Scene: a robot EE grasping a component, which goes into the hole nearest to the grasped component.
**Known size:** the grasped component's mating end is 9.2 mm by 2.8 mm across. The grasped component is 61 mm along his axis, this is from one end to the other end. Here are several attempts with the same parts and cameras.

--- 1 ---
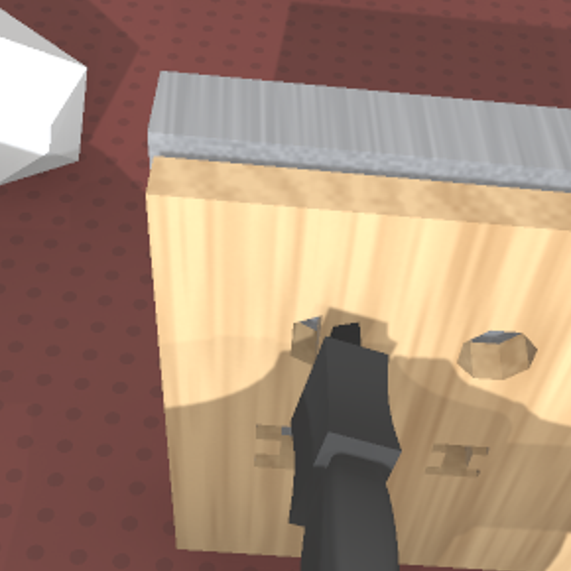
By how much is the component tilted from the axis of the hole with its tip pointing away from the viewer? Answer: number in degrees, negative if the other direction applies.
17
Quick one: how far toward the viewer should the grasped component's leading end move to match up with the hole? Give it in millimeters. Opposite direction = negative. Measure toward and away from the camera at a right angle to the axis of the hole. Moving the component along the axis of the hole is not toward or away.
-1.6
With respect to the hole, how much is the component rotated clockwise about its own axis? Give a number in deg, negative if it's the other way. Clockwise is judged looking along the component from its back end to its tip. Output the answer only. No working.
14

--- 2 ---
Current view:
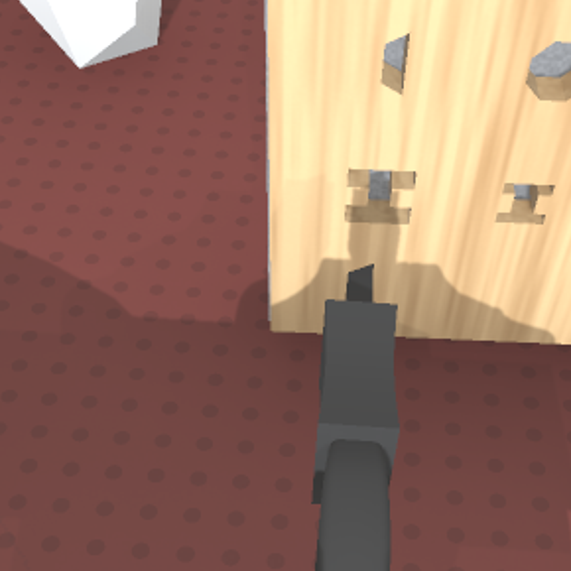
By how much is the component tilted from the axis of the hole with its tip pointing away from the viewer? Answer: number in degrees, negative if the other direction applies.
5
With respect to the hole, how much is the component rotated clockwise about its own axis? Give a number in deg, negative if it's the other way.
1

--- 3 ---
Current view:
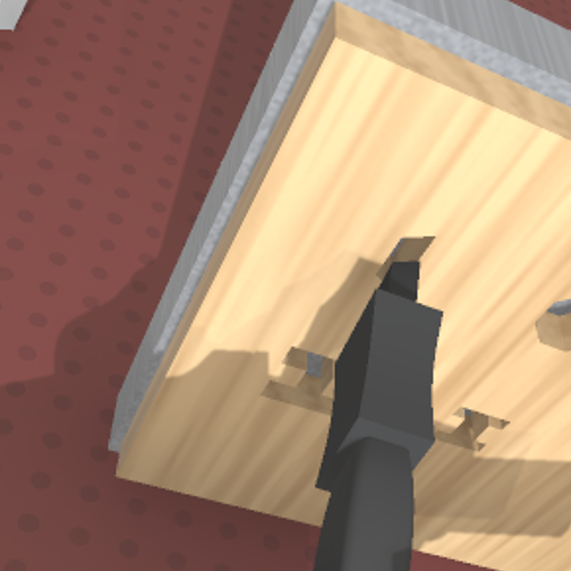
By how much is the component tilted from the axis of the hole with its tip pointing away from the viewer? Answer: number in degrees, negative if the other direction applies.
3
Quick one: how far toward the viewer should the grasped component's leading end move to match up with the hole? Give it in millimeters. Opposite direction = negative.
1.5
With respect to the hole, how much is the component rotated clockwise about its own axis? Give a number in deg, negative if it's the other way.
-6

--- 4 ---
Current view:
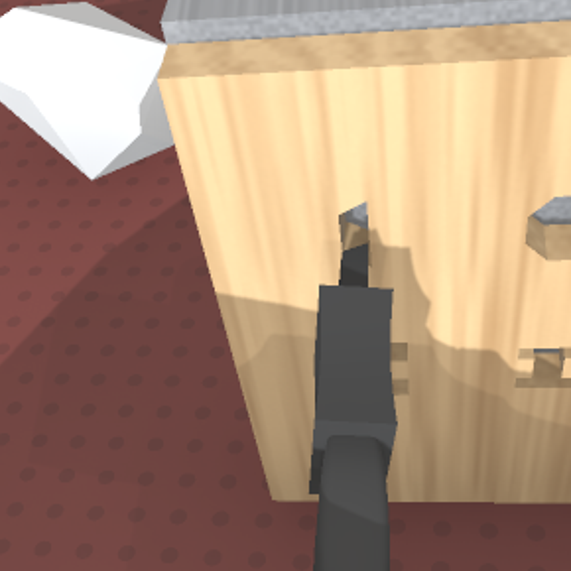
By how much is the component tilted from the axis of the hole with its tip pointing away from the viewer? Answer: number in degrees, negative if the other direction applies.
0
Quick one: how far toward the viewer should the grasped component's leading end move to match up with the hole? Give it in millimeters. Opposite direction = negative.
0.0
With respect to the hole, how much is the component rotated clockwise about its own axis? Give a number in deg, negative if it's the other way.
9

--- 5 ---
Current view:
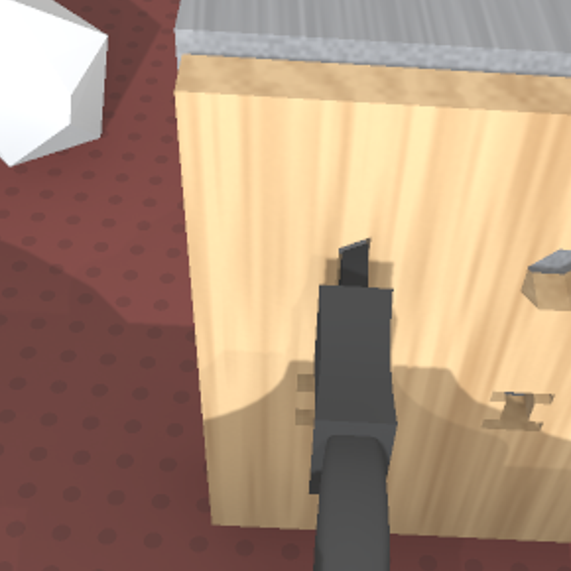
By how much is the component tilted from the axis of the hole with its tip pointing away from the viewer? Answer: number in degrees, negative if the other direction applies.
0
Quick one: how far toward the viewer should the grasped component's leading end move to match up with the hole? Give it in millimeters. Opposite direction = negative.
0.0
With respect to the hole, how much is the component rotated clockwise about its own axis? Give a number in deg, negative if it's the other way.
0

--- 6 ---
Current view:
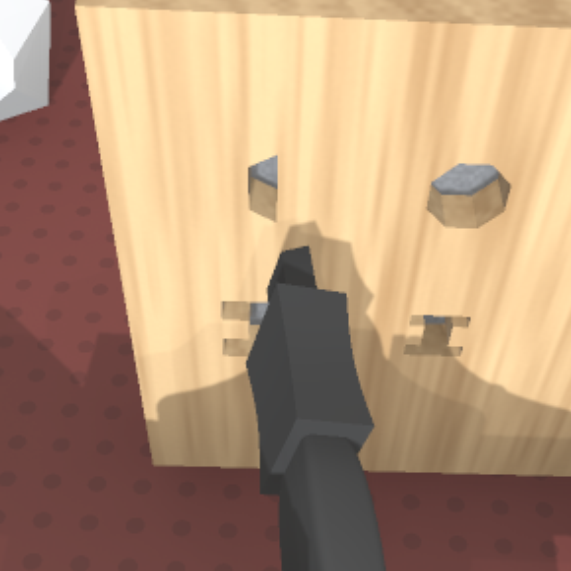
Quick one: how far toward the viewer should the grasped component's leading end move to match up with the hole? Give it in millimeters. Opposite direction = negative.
2.5
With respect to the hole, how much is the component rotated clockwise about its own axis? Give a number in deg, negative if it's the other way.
16
